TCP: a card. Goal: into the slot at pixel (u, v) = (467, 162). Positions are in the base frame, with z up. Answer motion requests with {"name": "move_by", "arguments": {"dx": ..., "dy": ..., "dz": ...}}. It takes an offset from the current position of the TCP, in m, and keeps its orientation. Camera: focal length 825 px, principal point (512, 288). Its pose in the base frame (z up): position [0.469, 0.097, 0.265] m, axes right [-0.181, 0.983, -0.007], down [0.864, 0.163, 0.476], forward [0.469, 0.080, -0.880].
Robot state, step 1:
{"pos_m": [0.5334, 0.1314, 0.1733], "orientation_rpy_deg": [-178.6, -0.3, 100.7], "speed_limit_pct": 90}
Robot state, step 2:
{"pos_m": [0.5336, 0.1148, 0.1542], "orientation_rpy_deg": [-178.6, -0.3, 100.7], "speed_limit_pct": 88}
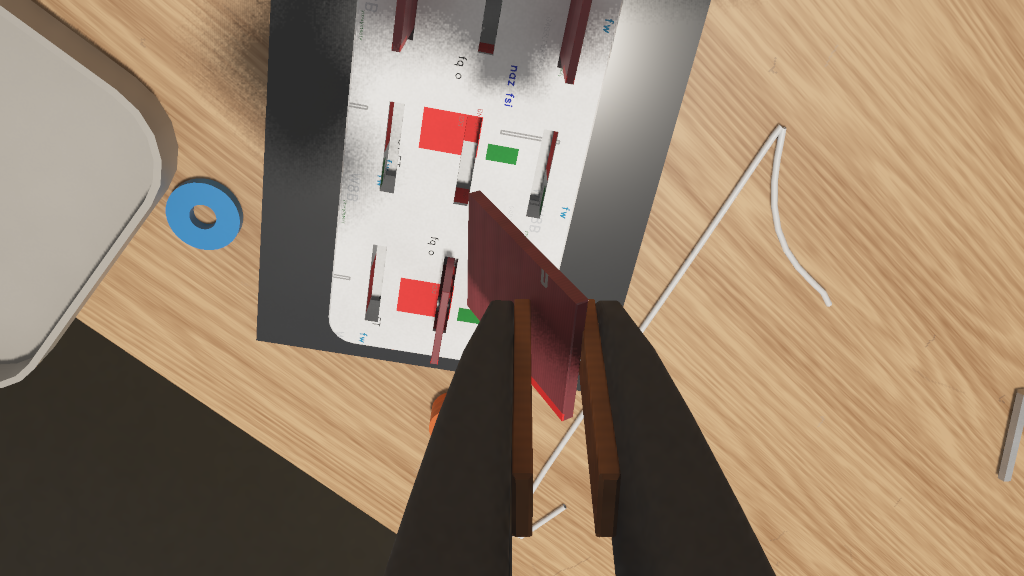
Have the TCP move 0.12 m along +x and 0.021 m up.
{"name": "move_by", "arguments": {"dx": 0.1200, "dy": 0.0000, "dz": 0.0210}}

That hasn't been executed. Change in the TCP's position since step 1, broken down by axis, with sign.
[0.0002, -0.0166, -0.0191]

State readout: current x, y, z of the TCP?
[0.5336, 0.1148, 0.1542]

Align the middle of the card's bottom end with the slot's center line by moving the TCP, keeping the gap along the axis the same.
{"name": "move_by", "arguments": {"dx": 0.0163, "dy": -0.0032, "dz": 0.0000}}
